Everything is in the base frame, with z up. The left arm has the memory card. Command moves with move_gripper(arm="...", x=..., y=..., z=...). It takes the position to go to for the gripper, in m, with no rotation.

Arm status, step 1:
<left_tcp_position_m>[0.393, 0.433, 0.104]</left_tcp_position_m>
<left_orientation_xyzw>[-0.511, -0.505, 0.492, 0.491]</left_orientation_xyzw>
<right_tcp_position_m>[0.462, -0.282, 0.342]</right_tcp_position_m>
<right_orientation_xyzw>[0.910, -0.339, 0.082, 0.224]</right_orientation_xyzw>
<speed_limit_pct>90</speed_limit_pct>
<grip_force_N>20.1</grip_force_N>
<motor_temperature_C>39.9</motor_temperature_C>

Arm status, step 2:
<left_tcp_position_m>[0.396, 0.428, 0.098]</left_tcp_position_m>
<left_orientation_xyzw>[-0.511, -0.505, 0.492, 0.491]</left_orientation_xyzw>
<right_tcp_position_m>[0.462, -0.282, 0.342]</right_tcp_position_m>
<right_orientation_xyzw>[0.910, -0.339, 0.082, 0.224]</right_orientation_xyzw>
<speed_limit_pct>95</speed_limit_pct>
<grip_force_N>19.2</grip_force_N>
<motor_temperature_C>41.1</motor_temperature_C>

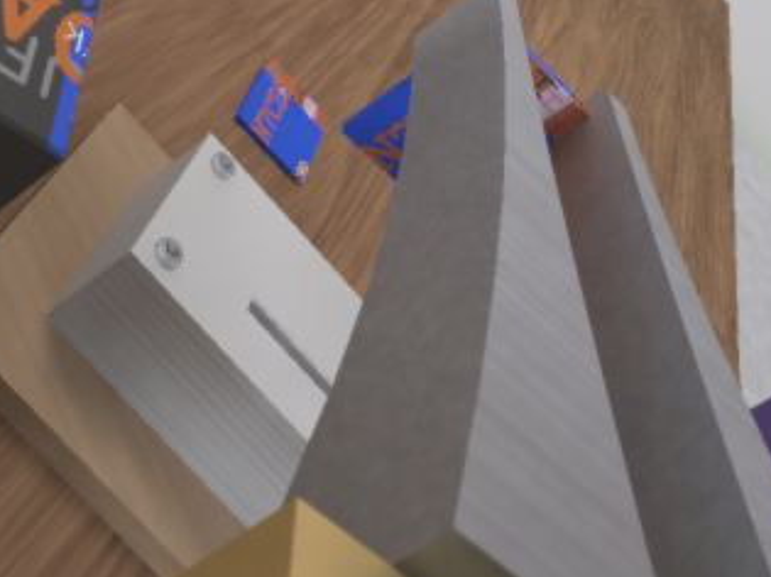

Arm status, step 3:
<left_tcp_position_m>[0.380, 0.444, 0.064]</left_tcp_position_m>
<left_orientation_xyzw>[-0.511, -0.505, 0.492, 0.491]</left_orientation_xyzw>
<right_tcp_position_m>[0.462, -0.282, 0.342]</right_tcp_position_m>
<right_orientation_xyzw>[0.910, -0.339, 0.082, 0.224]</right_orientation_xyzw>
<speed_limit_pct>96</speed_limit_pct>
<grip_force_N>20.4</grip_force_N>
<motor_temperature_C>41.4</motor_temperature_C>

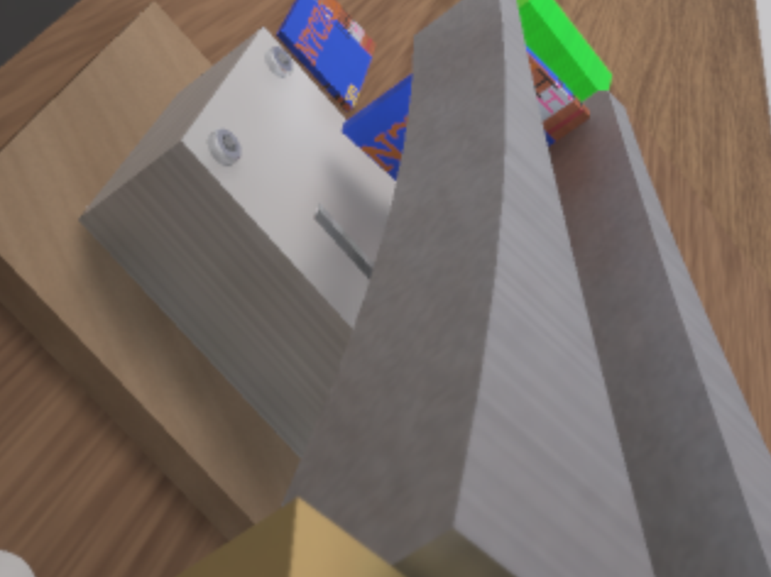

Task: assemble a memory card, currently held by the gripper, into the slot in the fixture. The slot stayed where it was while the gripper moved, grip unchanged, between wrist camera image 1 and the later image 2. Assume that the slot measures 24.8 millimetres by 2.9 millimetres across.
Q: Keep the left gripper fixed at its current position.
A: move_gripper(arm="left", x=0.380, y=0.444, z=0.064)

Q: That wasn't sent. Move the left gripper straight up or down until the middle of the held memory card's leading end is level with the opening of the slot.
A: move_gripper(arm="left", x=0.380, y=0.444, z=0.060)
